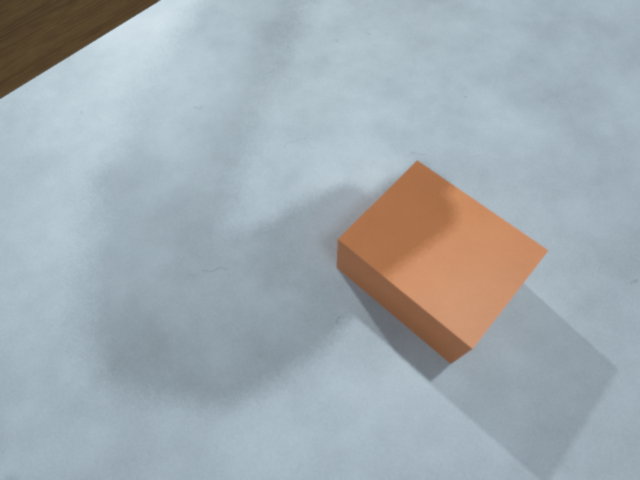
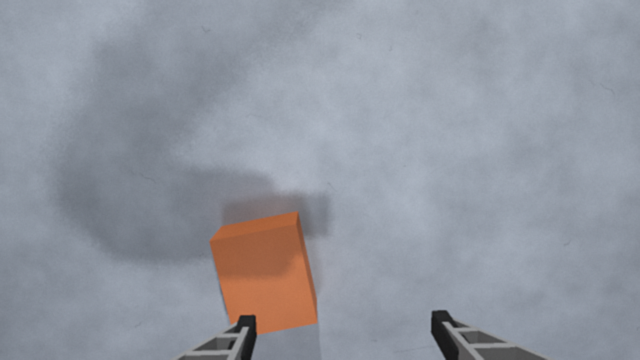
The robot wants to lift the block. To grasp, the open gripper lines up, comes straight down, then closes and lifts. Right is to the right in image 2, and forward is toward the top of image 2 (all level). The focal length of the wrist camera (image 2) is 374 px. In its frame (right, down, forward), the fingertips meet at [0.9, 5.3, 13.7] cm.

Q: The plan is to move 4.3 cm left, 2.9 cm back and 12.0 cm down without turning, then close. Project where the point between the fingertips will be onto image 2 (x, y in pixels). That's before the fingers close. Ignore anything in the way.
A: [266, 267]

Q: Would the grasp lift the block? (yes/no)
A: yes
